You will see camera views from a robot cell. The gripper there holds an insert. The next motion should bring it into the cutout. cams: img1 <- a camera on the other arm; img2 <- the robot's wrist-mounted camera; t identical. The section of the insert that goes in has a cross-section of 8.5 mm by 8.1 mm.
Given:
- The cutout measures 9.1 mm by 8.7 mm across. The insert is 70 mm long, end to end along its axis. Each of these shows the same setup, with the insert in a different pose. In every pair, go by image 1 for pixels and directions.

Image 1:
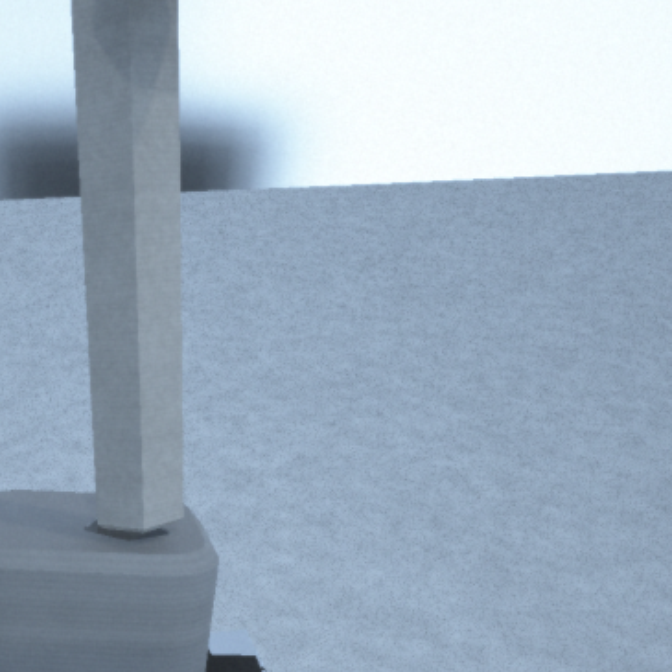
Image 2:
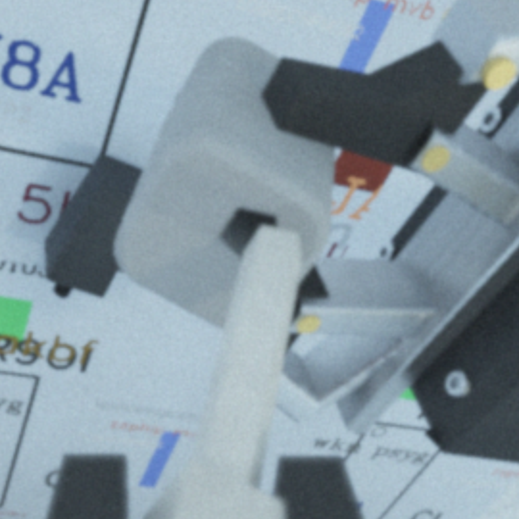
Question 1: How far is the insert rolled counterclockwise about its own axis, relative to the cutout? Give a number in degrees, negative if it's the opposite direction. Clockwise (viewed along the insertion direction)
2.3
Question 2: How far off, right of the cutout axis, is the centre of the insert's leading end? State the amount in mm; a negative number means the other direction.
1
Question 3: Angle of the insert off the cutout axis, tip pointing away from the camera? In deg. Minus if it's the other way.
0.9
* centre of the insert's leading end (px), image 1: (139, 522)
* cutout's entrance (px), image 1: (125, 527)
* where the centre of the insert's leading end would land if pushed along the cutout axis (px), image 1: (137, 537)
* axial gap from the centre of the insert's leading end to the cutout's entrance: 2 mm

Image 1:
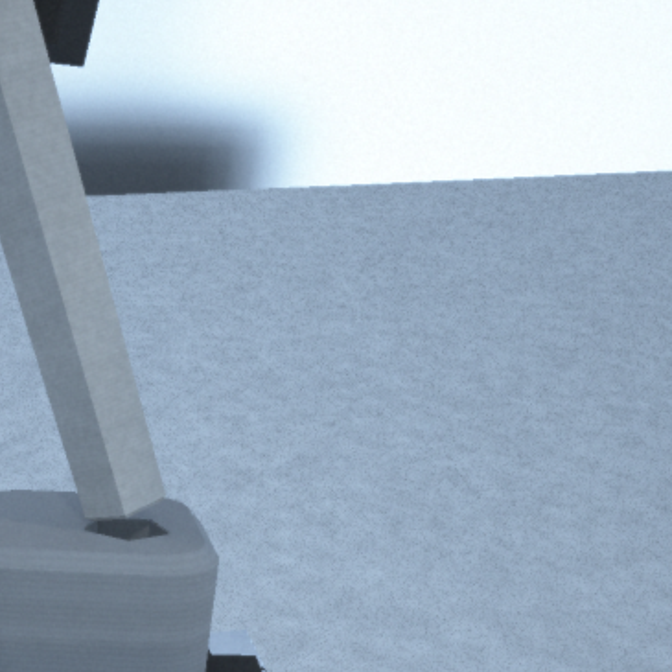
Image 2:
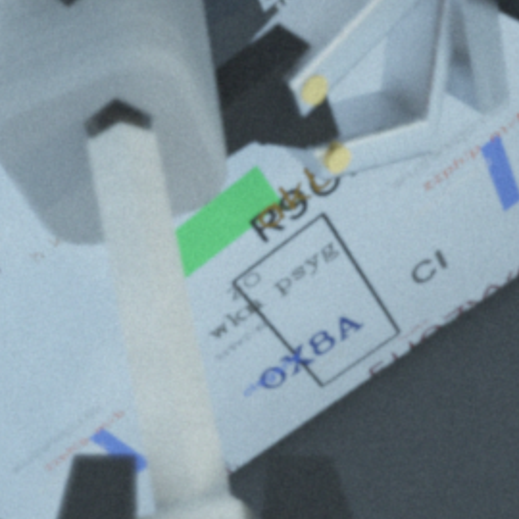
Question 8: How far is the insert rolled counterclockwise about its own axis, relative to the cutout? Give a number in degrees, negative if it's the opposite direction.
-3.7
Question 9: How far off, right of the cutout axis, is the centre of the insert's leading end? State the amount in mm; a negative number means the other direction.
0
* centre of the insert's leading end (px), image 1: (126, 508)
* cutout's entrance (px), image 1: (125, 527)
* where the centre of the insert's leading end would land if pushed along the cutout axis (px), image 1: (125, 527)
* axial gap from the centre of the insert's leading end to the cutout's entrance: 2 mm

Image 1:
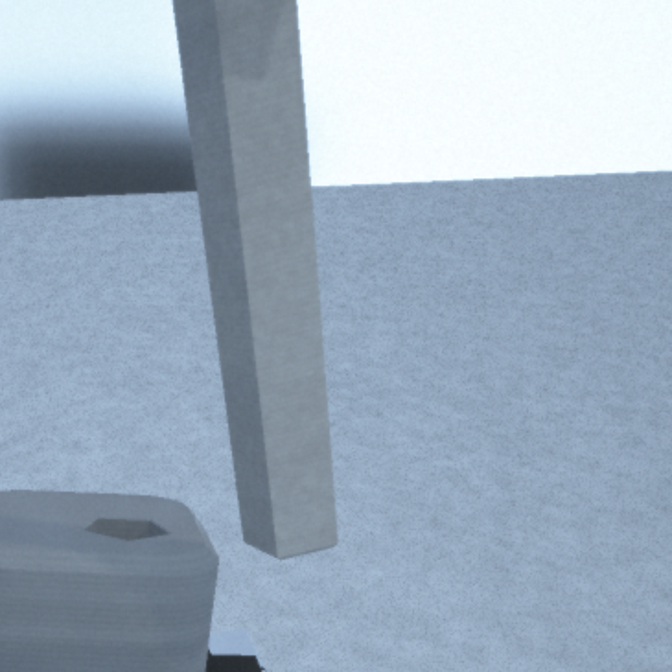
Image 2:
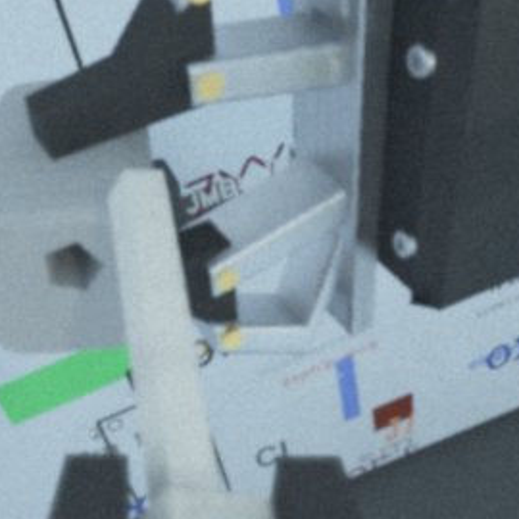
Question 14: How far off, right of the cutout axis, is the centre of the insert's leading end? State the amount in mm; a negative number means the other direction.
16
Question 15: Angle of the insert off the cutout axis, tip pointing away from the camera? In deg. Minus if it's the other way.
9.1
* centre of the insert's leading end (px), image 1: (294, 541)
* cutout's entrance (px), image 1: (125, 527)
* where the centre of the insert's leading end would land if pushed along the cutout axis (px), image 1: (290, 569)
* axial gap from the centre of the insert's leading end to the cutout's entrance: 3 mm

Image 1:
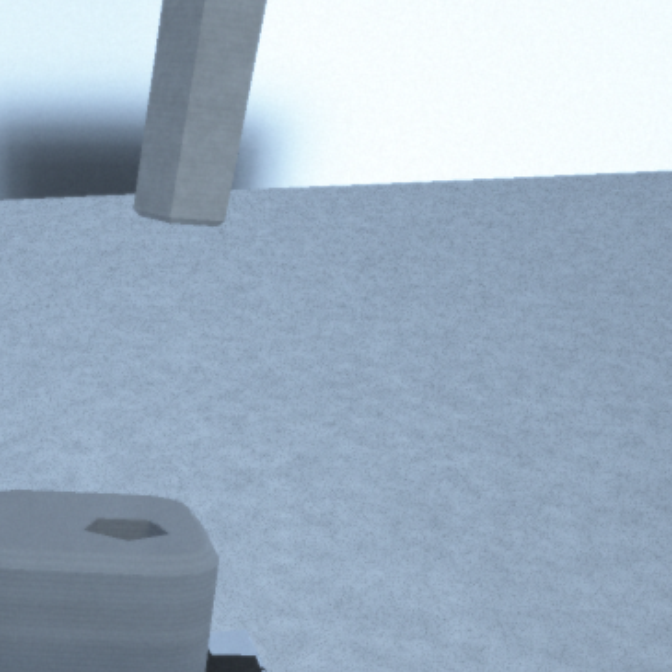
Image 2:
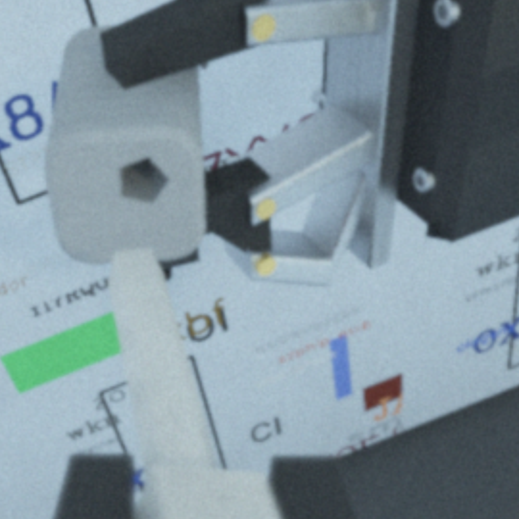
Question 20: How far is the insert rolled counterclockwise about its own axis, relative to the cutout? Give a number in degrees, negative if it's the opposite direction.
-18.5
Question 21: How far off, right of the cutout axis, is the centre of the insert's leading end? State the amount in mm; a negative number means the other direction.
3
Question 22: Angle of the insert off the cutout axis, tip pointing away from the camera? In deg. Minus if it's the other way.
8.9
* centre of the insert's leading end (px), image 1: (180, 220)
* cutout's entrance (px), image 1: (125, 527)
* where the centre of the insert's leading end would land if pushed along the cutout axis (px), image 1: (152, 528)
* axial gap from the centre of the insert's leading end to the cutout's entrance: 29 mm

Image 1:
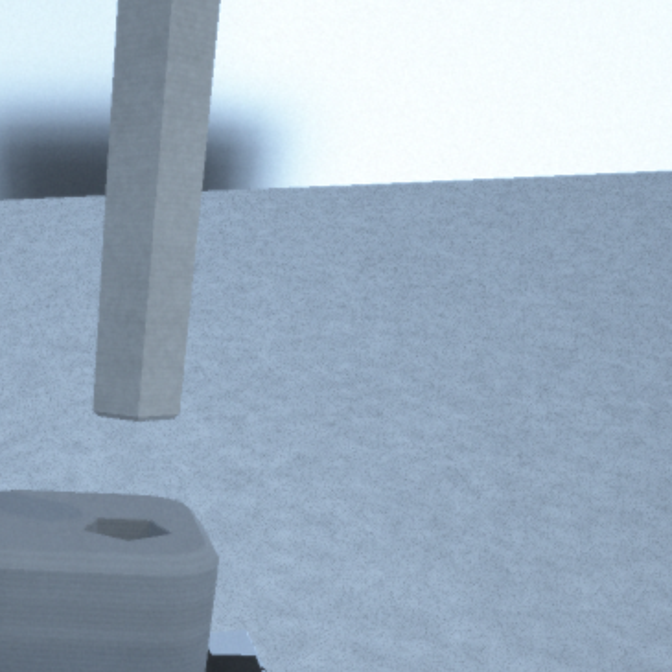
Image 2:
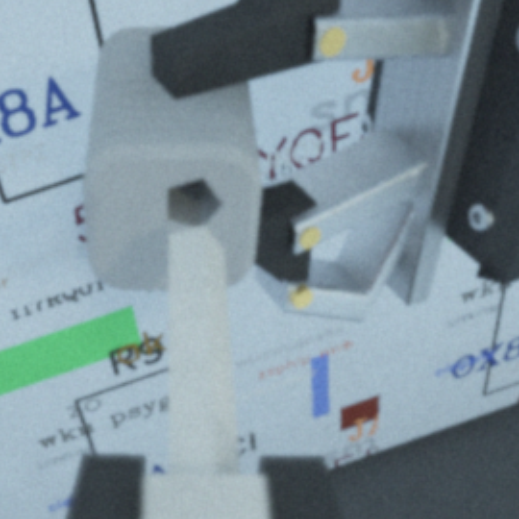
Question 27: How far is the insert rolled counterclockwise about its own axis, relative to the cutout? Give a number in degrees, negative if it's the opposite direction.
0.0
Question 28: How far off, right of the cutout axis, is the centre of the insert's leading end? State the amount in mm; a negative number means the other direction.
0
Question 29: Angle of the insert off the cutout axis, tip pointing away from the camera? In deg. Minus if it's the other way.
0.0
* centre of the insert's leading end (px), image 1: (134, 415)
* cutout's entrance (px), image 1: (125, 527)
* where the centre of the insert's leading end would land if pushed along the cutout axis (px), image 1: (125, 527)
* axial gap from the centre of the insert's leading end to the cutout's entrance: 11 mm
